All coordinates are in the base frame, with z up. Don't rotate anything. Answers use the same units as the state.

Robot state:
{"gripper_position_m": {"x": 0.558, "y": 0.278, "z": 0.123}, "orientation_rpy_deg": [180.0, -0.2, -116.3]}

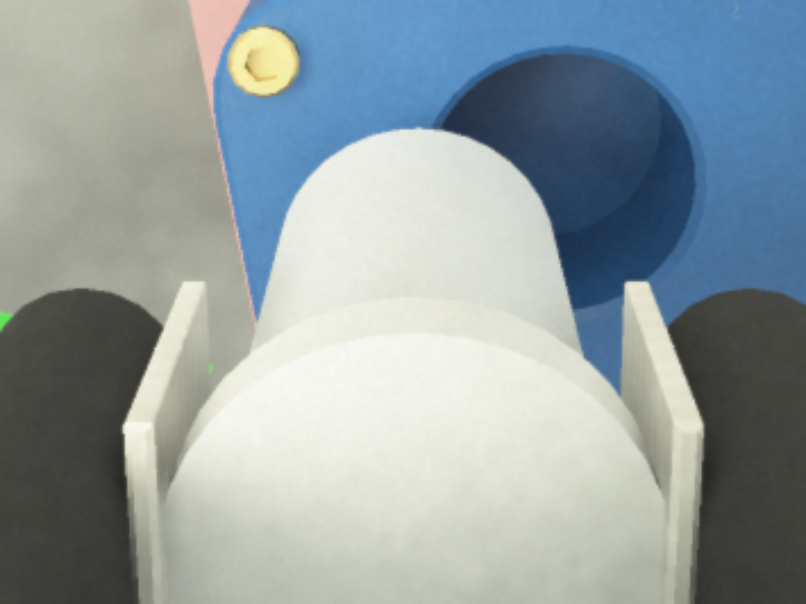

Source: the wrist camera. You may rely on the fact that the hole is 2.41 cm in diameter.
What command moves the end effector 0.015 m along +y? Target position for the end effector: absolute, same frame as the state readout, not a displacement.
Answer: {"x": 0.558, "y": 0.293, "z": 0.123}

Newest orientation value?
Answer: [180.0, -0.2, -116.3]
